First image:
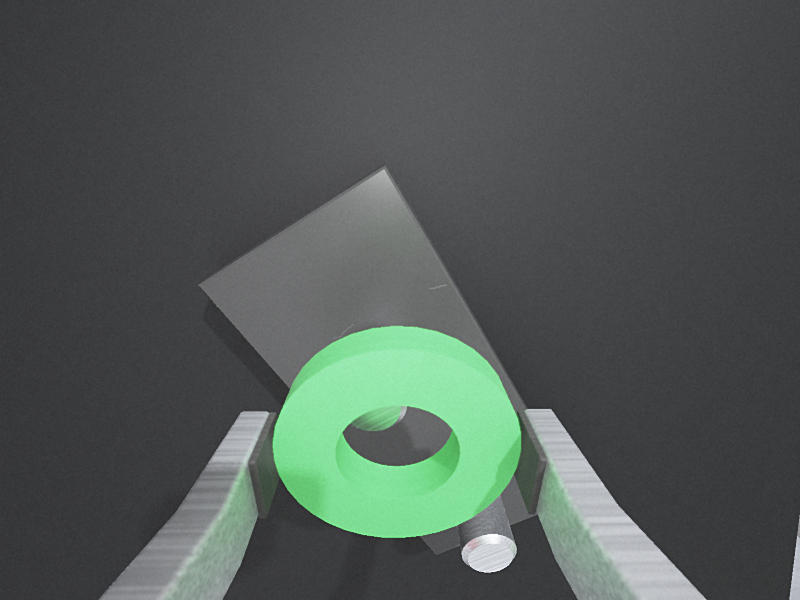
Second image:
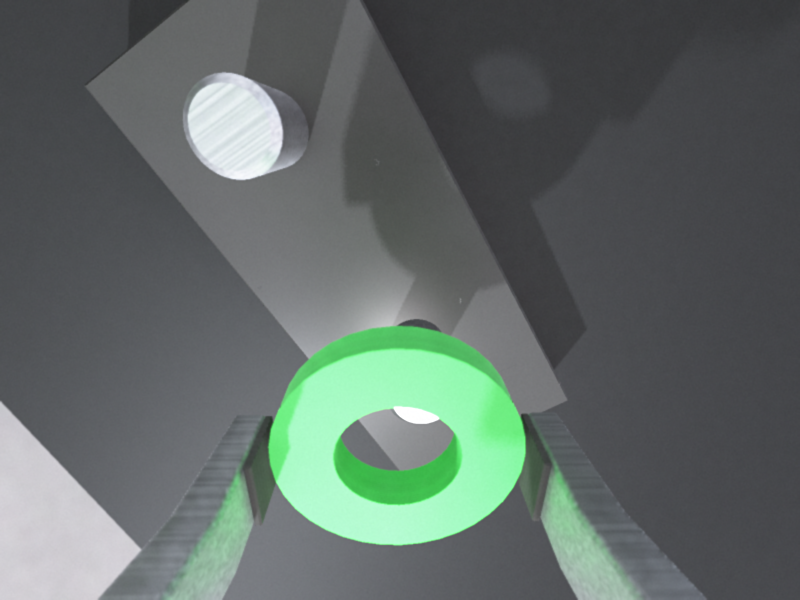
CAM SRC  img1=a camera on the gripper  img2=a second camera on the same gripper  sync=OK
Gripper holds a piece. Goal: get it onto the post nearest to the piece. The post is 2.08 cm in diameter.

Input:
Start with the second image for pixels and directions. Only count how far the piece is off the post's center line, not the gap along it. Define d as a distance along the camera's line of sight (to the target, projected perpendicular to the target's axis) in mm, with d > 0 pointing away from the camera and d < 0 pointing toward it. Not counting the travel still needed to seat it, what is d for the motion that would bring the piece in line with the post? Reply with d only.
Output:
-1
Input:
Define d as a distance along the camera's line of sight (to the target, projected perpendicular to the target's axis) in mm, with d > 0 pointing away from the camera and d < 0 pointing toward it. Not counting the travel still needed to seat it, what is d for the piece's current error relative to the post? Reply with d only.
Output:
1
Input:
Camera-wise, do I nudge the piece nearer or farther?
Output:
nearer
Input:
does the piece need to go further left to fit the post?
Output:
no
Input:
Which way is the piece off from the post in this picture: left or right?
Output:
left
